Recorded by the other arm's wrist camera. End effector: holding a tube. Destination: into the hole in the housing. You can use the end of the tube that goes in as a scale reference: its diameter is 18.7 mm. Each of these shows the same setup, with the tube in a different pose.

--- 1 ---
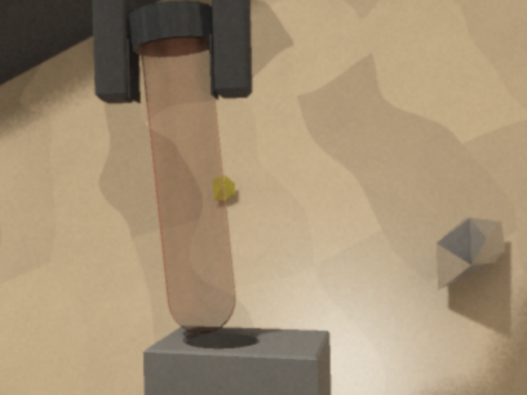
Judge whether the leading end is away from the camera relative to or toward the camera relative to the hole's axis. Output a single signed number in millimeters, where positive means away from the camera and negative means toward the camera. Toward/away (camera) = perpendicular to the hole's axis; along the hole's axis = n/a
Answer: +5
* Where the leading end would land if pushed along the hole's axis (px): [205, 334]
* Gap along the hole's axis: 1 mm

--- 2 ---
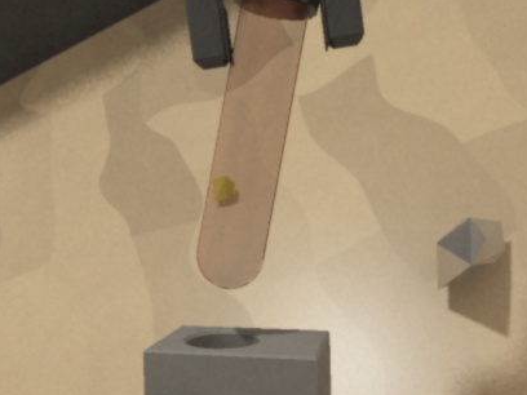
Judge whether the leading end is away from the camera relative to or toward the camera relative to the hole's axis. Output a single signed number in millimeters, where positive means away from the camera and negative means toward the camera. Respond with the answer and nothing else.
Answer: +7
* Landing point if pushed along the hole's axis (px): [225, 332]
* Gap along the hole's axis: 12 mm

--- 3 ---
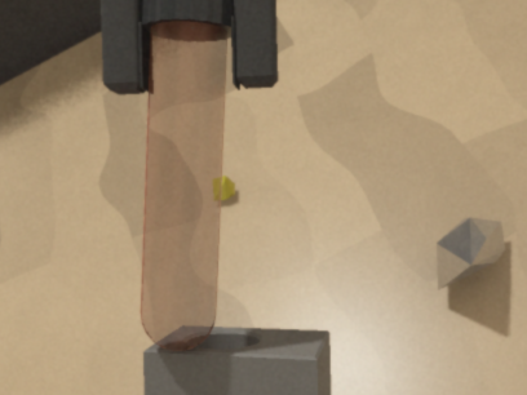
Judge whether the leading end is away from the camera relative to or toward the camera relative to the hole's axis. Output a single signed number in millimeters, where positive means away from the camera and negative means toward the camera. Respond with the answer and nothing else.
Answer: -10
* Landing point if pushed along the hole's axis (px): [177, 350]
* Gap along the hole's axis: 0 mm

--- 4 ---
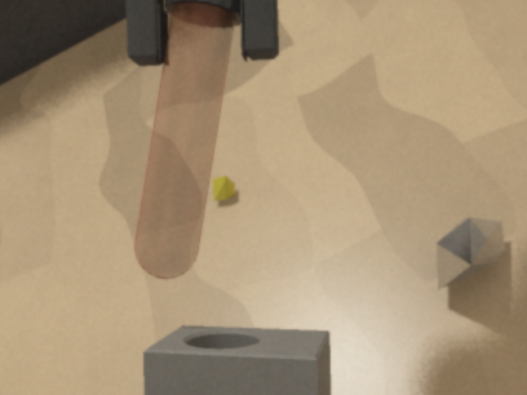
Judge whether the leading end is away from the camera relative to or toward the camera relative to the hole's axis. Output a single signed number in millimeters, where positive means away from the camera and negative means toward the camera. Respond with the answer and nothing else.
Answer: +17
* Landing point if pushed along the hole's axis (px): [162, 327]
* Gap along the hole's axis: 14 mm

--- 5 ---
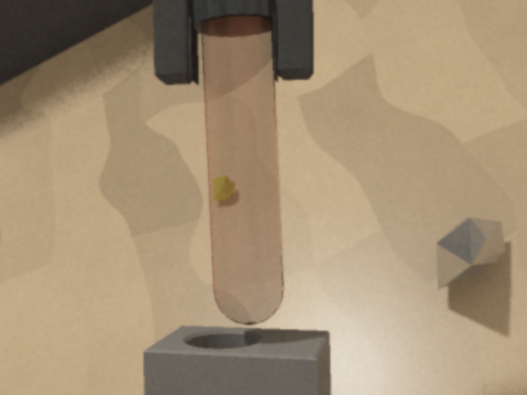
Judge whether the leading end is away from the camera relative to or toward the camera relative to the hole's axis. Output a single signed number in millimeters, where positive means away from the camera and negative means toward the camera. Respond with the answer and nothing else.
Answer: -1
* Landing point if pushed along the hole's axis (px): [250, 338]
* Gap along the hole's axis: 4 mm

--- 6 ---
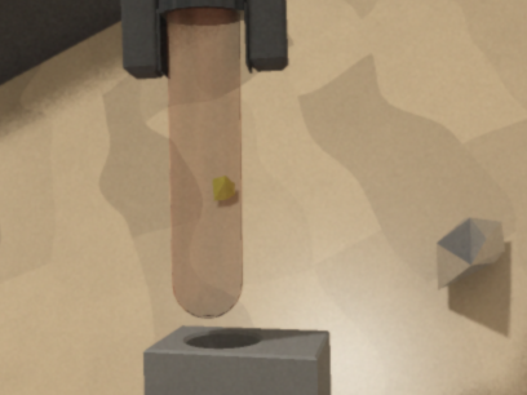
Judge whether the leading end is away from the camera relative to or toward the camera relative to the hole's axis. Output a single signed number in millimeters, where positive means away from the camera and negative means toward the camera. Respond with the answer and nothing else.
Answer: 0
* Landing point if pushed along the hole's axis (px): [208, 338]
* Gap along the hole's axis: 6 mm

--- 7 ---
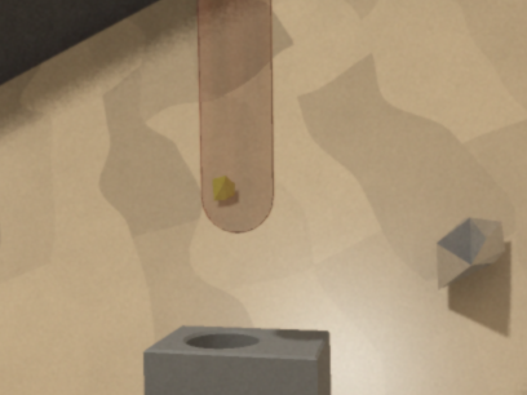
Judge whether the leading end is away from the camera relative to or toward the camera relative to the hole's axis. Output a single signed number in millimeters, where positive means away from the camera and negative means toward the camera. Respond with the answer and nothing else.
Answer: -5
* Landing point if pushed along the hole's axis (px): [240, 342]
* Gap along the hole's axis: 28 mm

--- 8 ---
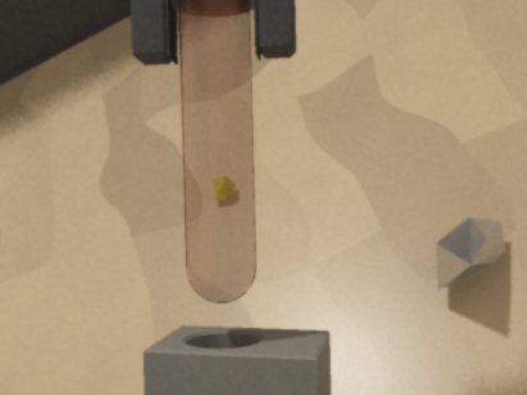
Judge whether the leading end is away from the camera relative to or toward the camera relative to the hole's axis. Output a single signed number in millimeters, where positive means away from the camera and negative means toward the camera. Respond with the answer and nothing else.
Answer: 0
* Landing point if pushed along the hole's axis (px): [222, 338]
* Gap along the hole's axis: 10 mm
